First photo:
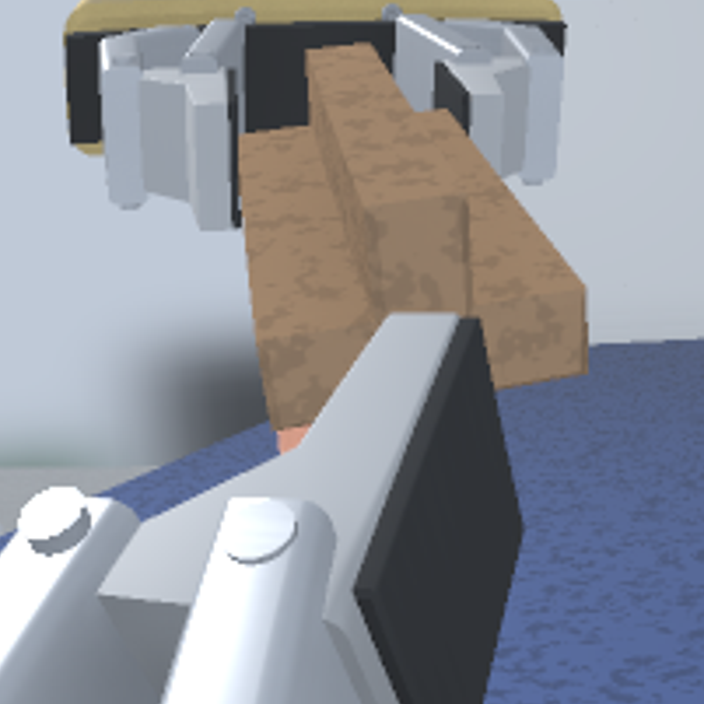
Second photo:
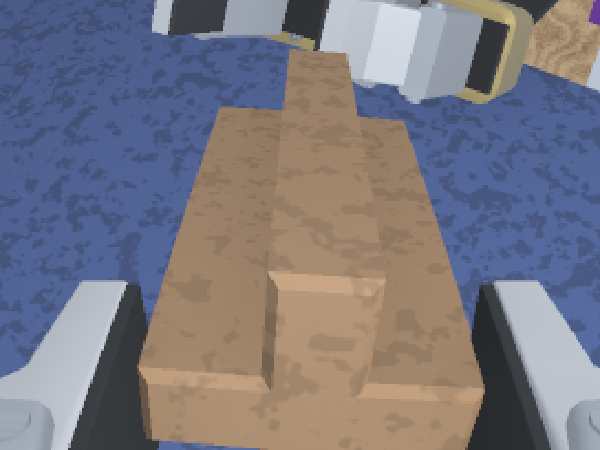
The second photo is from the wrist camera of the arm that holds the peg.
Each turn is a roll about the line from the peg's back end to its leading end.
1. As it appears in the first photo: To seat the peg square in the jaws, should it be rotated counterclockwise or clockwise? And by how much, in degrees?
Clockwise, 4.8°
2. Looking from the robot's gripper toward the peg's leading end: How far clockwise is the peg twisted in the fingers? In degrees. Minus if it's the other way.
4.8
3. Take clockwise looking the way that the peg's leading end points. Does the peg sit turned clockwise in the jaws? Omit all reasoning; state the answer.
Yes
